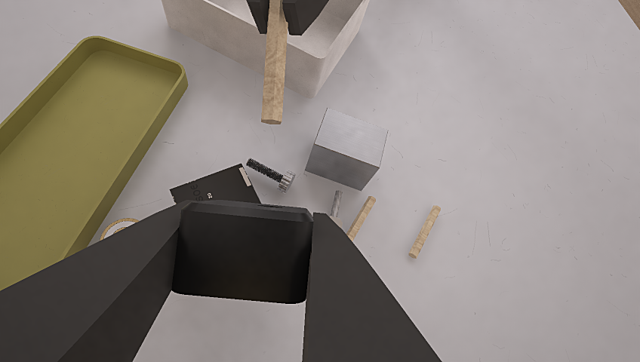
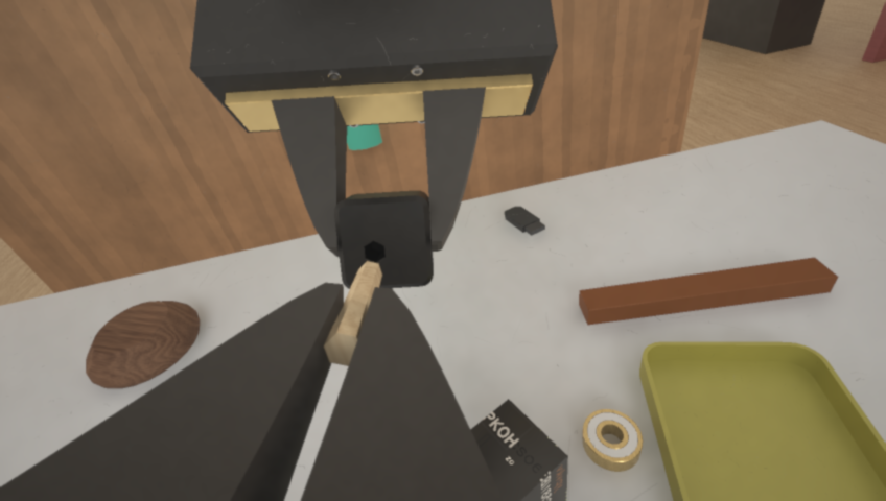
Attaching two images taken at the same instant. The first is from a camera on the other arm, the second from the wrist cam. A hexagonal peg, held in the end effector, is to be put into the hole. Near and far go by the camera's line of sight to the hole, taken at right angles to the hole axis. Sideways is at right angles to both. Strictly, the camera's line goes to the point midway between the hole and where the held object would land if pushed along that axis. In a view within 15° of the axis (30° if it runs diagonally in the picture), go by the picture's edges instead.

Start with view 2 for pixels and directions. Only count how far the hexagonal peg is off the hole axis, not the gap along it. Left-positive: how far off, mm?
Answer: -2.2 mm
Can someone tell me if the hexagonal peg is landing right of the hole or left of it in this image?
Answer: It's landing right of it.
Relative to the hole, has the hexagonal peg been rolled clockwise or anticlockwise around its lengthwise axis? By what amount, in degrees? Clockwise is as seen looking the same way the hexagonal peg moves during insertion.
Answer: anticlockwise, 12.4°
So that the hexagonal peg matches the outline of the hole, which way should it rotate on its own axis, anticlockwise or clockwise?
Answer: clockwise
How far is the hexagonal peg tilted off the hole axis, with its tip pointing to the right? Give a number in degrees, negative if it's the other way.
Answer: -2.2
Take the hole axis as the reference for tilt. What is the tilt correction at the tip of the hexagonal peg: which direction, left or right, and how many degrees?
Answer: Right, 2.2°
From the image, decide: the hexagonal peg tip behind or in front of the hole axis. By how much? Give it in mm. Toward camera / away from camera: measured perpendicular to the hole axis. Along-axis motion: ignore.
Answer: in front, 1.6 mm
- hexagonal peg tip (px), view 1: [271, 122]
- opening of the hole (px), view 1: [270, 206]
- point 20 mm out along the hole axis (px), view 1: [276, 148]
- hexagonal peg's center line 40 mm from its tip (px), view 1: [278, 9]
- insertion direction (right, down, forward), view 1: [-0.10, 0.99, -0.06]
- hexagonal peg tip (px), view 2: [370, 272]
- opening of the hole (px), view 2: [374, 252]
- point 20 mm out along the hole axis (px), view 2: [366, 265]
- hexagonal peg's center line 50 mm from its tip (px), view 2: [347, 337]
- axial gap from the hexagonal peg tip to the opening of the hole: 28.8 mm
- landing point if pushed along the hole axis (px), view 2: [381, 251]
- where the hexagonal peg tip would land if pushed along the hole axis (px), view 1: [262, 205]
